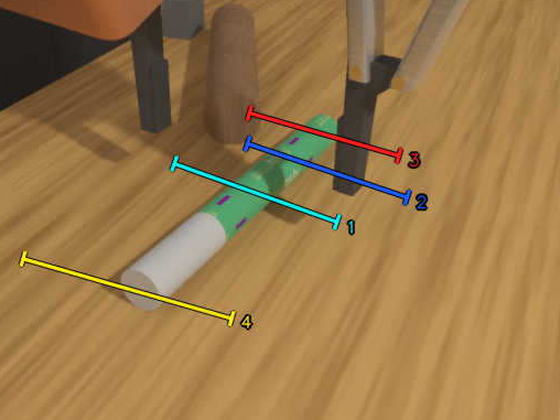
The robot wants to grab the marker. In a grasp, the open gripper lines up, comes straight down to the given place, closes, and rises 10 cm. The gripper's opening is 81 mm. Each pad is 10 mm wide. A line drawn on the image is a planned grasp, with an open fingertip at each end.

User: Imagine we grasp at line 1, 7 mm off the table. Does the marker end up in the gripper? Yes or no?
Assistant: Yes
